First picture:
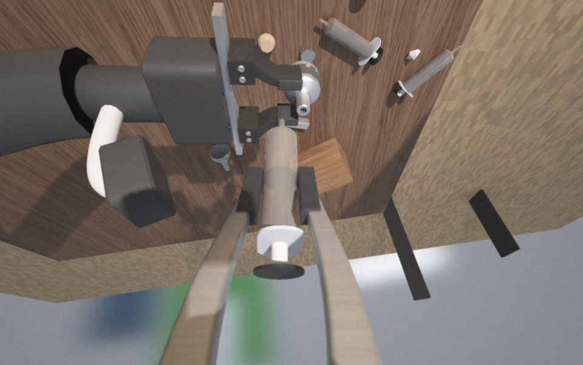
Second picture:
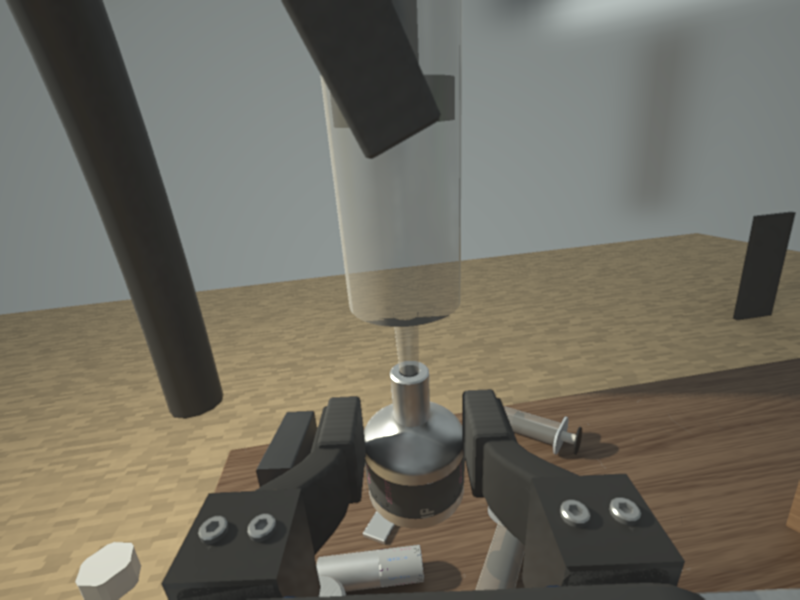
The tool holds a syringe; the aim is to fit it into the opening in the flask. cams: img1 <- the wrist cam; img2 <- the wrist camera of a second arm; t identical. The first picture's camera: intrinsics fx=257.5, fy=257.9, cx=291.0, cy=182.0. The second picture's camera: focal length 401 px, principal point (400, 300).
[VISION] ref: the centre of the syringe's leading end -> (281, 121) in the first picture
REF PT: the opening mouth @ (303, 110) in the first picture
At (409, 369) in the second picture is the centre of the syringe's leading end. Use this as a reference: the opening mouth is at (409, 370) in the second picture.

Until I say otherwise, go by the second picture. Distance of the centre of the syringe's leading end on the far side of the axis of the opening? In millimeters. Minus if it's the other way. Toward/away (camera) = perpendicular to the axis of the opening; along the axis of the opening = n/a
-16.4

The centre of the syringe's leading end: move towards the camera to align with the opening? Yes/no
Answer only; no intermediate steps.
no
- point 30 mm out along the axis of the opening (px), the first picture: (304, 140)
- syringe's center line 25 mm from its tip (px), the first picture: (281, 147)
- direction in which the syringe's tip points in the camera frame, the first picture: [-0.01, -0.84, 0.55]
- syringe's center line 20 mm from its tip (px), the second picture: (403, 282)
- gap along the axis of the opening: 12.0 mm
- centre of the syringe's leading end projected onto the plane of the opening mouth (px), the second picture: (411, 413)
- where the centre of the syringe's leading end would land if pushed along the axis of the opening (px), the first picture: (281, 109)

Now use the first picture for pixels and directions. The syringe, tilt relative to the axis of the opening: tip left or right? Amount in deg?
0°

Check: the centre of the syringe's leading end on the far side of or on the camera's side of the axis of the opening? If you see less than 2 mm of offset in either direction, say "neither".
neither
